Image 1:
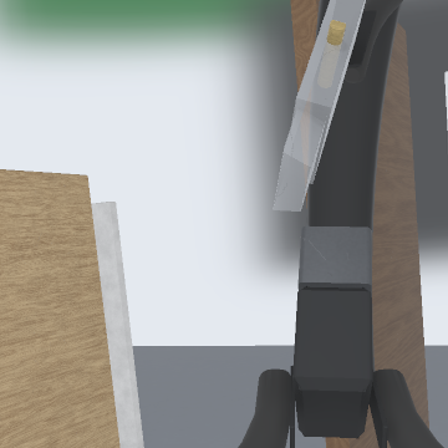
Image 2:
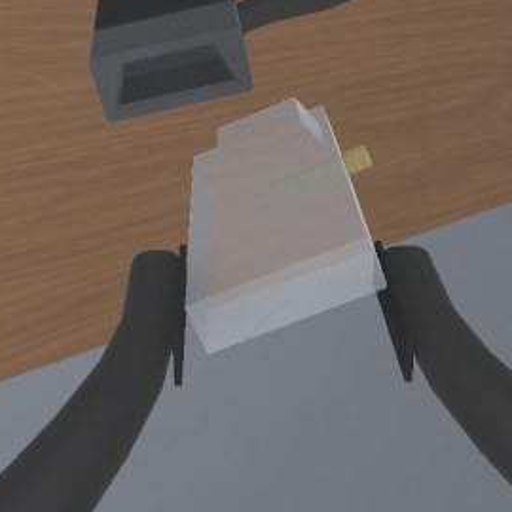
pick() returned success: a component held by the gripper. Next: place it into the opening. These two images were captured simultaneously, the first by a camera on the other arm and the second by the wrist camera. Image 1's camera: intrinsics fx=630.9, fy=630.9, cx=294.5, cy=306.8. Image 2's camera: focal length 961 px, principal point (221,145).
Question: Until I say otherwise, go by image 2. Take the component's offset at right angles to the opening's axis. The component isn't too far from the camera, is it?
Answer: Yes, it is.
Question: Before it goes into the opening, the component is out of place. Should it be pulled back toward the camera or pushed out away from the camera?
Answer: Pulled back
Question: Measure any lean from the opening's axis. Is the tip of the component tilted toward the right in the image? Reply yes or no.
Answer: yes
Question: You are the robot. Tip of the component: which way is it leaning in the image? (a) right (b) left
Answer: a
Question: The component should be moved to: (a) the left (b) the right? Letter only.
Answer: a
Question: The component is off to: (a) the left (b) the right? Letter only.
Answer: b
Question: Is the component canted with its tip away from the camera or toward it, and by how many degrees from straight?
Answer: Tip away from the camera, 10°
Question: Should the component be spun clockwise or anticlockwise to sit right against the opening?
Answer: clockwise
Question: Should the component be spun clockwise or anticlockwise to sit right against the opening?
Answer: clockwise
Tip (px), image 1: (291,186)
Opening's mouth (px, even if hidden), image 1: (335,267)
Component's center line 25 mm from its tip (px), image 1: (315,112)
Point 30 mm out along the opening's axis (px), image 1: (337,173)
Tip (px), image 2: (261,126)
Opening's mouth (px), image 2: (172,75)
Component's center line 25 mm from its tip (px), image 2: (268,170)
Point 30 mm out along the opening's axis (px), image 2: (174,145)
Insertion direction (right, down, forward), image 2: [-0.06, -0.50, 0.86]
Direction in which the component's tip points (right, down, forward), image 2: [-0.01, -0.34, 0.94]
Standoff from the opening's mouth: 11.2 mm
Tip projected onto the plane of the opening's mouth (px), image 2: (256,101)
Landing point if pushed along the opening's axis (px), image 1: (288,225)
